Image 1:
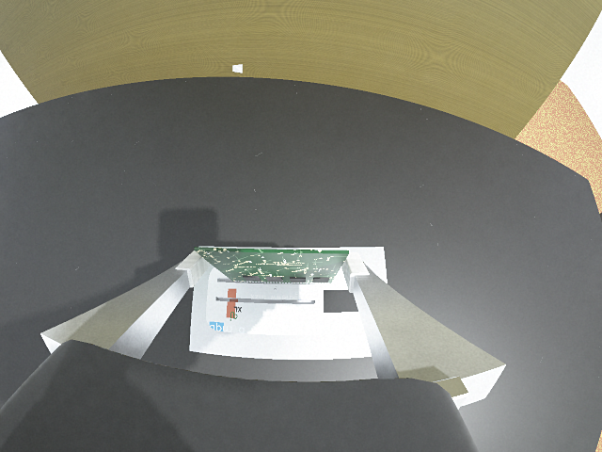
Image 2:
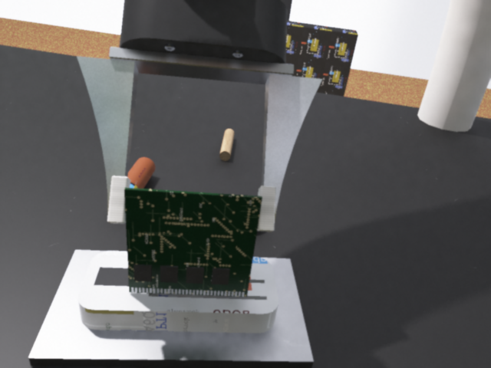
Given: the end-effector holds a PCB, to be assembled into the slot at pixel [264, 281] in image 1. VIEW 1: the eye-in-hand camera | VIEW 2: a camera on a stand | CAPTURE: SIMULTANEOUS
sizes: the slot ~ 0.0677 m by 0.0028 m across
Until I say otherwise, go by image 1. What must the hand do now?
Shift the PCB 11 mm to the left. Then push it straight in.
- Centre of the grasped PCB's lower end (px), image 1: (281, 282)
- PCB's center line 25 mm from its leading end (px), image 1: (277, 274)
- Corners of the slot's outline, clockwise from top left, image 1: (217, 277), (314, 280), (314, 284), (217, 281)
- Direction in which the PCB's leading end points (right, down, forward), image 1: [0.00, 0.41, 0.91]
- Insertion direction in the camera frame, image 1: [0.00, 0.41, 0.91]
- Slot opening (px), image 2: (208, 296)
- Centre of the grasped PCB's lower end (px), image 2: (188, 293)
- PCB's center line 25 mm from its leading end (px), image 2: (190, 260)
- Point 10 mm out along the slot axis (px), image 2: (209, 283)
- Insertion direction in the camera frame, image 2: [-0.11, 0.85, 0.51]
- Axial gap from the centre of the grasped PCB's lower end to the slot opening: 1 mm
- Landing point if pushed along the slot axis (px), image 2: (188, 295)
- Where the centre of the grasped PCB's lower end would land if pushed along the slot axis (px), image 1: (281, 282)
